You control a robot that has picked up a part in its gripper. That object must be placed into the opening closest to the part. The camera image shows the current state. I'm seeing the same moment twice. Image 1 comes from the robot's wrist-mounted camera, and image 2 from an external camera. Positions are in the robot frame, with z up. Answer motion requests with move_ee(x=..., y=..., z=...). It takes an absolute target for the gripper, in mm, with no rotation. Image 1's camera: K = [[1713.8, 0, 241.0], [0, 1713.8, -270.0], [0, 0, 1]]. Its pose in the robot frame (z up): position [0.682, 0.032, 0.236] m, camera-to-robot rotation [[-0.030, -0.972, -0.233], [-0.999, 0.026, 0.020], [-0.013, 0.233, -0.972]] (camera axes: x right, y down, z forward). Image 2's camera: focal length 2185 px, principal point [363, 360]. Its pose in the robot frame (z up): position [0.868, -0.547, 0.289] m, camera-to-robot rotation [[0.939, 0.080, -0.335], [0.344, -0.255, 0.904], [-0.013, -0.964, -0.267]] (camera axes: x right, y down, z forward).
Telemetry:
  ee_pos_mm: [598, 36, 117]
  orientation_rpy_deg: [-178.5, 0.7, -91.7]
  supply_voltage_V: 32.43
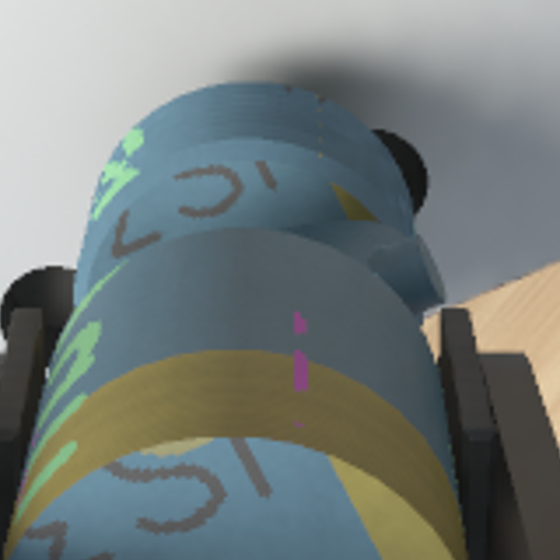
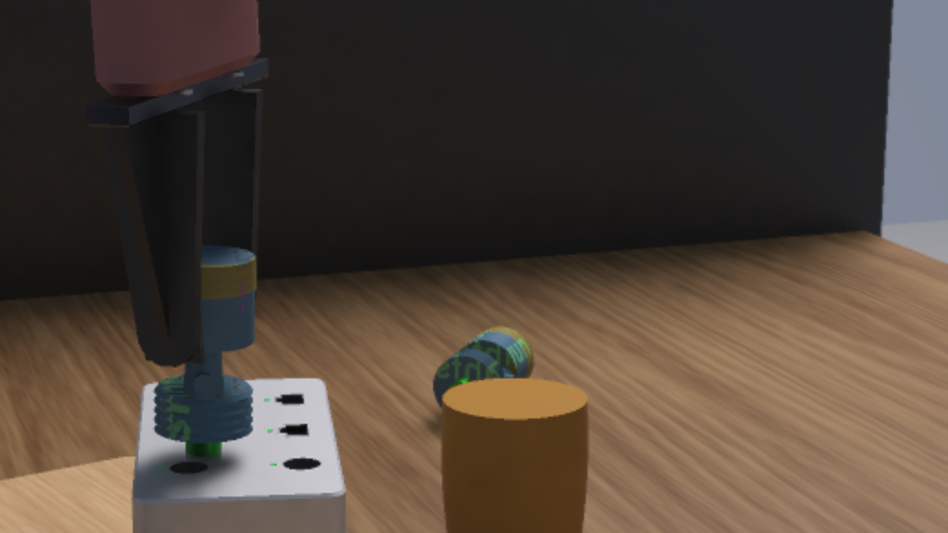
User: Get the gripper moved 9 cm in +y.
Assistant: move_ee(x=598, y=126, z=117)

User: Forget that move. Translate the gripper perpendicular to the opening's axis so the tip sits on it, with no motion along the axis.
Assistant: move_ee(x=598, y=25, z=117)
